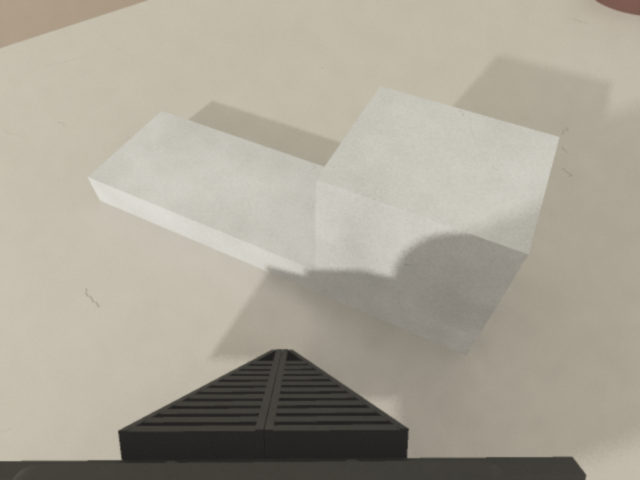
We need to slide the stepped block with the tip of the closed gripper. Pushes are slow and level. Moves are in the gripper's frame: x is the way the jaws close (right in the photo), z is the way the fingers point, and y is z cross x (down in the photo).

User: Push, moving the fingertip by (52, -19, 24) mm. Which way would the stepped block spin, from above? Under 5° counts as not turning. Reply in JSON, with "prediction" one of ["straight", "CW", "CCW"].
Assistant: {"prediction": "CCW"}

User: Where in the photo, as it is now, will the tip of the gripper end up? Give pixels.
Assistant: (432, 282)
